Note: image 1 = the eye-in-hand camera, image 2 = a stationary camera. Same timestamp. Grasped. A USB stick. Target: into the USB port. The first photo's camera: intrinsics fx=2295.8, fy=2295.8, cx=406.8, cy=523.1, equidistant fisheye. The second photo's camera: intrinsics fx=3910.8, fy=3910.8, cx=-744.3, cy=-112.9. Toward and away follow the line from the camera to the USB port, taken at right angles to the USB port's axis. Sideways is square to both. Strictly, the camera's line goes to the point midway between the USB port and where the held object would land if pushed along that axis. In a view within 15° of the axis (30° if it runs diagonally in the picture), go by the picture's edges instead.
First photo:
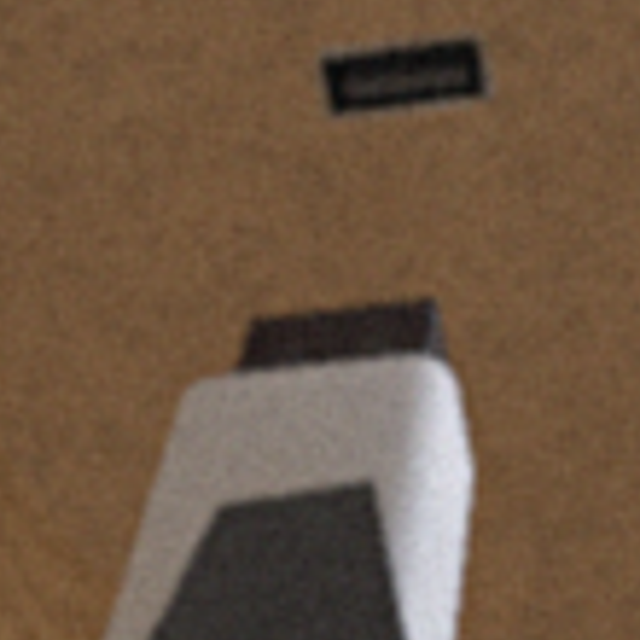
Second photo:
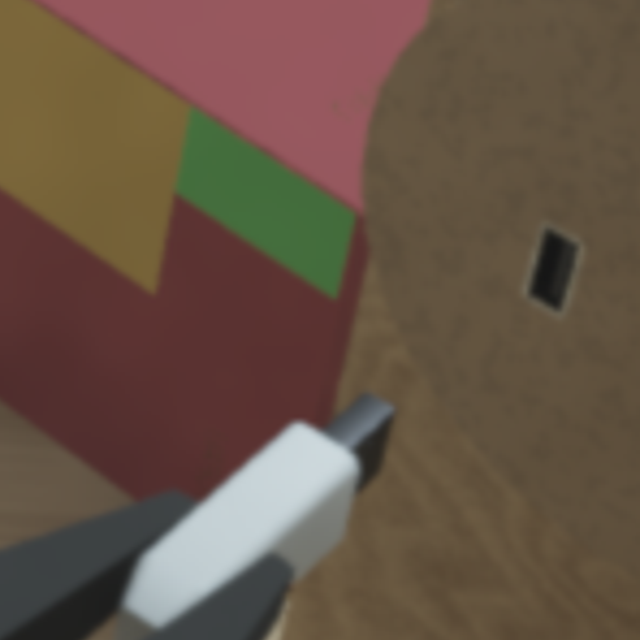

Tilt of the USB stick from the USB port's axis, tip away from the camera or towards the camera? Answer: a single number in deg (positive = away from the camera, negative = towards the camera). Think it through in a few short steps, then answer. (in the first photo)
Tip at (349, 336)
10 mm back along its center line: (331, 419)
If it were straight, that would be at (332, 418)
The difference has a component of 0.6 px away from the camera
At about 14.51 px/mm, that's 0.6 / 14.51 = 0.0 mm
Its rear end leans asin(0.0 / 10) = 0° that way
=> 0
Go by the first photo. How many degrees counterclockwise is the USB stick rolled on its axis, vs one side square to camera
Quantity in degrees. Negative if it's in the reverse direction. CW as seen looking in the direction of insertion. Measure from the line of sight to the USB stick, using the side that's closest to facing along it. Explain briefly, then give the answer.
Across its tip, its midline runs from (255, 346) to (443, 325)
Square to the camera, that would run from (254, 316) to (442, 356)
So it's rolled about 21° counterclockwise
=> 21
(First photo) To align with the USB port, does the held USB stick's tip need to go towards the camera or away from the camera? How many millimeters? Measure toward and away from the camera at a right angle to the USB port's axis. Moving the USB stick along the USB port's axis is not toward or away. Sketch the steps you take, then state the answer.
The first photo: tip at (349, 336), USB port at (403, 76)
The second photo: tip at (373, 431), USB port at (553, 270)
Let g be the gap along the axis, d the offset away from the first photo's camera, and s the offset to the right in the first photo
s ≈ -0.1 mm
In the first photo it looks 16.5 mm out along the axis: 0.39 g + 0.92 d = 16.5
In the second photo it looks 30.0 mm out along the axis: 0.72 g - 0.03 d - 0.69 s = 30.0
Solving: g = 41.6 mm, d = 0.3 mm
=> Towards, 0.3 mm
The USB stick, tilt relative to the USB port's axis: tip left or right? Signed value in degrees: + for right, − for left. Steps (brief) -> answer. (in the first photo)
Tip at (349, 336)
10 mm back along its center line: (331, 419)
If it were straight, that would be at (332, 418)
The difference has a component of 1.0 px left
At about 17.05 px/mm, that's 1.0 / 17.05 = 0.1 mm
Its rear end leans asin(0.1 / 10) = 1° that way, so its tip points right
=> 1
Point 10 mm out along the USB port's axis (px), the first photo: (392, 127)
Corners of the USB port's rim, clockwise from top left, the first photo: (318, 56), (478, 35), (488, 96), (330, 116)
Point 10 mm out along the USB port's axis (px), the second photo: (511, 307)
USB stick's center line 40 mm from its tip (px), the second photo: (184, 601)
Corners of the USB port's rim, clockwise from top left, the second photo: (545, 225), (580, 244), (560, 314), (526, 294)
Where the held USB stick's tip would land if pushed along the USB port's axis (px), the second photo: (554, 271)
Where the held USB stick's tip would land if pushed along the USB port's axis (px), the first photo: (402, 79)
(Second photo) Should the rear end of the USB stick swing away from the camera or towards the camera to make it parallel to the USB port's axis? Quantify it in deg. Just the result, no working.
0°
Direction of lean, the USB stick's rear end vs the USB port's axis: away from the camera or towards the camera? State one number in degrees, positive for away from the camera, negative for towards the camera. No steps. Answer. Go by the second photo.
0
